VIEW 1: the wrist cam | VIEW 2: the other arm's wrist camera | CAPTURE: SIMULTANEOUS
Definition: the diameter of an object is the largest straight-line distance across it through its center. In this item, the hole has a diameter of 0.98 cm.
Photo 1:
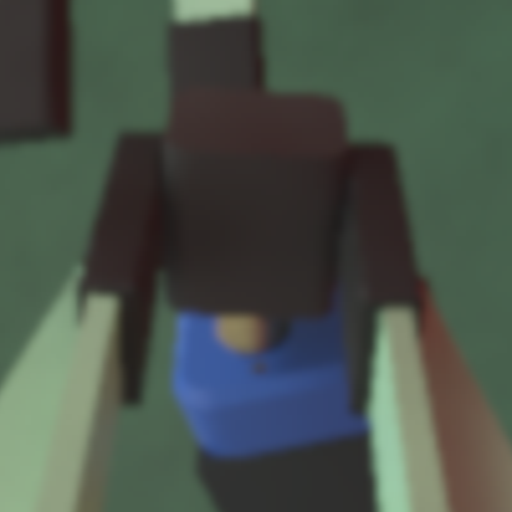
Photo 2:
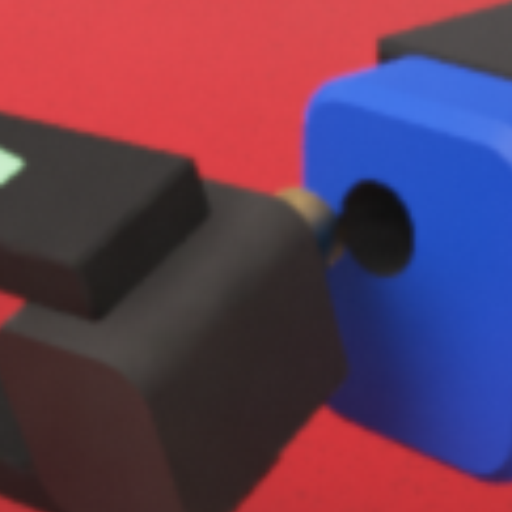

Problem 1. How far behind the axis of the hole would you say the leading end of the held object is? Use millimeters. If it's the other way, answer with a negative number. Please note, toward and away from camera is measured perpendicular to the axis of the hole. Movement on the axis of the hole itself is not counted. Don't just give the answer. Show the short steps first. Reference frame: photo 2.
Photo 2: tip at (310, 223), hole at (376, 228)
Photo 1: tip at (248, 334), hole at (260, 331)
Let g be the gap along the axis, d the offset away from photo 2's camera, and s the offset downward in photo 2
s ≈ -2.7 mm
In photo 2 it looks 5.7 mm out along the axis: 0.71 g + 0.71 d + 0.01 s = 5.7
In photo 1 it looks 0.2 mm out along the axis: 0.76 g - 0.62 d + 0.16 s = 0.2
Solving: g = 4.1 mm, d = 4.0 mm
=> 4.0

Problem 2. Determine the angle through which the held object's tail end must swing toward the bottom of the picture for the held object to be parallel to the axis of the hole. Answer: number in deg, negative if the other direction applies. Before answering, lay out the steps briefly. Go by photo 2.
Tip at (310, 223)
30 mm back along its center line: (112, 424)
If it were straight, that would be at (67, 313)
The difference has a component of 120.9 px toward the bottom of the picture
At about 11.84 px/mm, that's 120.9 / 11.84 = 10.2 mm
Its tail end leans asin(10.2 / 30) = 20° that way, so its tip points toward the top of the picture
=> -20

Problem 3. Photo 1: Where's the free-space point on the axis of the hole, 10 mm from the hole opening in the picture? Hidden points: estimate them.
(238, 280)

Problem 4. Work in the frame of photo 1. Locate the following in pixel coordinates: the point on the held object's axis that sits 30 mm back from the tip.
(256, 140)

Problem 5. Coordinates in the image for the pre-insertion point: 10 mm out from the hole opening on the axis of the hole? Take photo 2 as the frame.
(305, 256)

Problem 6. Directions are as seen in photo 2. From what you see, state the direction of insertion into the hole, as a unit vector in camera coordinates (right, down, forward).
[0.66, -0.22, 0.72]

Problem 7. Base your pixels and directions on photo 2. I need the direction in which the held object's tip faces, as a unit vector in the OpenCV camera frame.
[0.54, -0.55, 0.64]

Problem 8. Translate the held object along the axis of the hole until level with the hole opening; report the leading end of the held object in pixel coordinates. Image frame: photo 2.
(339, 212)

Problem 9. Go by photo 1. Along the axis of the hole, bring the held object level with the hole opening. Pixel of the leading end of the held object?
(257, 355)
